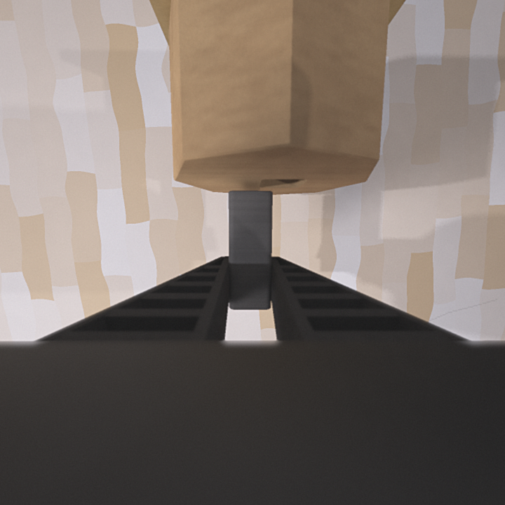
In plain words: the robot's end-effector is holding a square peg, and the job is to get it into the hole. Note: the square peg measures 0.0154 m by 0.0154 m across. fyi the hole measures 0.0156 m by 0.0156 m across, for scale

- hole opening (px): [281, 183]
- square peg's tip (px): [250, 193]
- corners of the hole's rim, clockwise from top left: [261, 179], [309, 179], [298, 187], [258, 187]
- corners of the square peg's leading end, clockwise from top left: [229, 190], [272, 190], [268, 196], [232, 196]
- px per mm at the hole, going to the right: 2.8

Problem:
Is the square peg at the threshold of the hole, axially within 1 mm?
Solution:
no
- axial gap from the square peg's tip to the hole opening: 3.4 mm
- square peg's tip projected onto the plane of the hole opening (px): [250, 184]
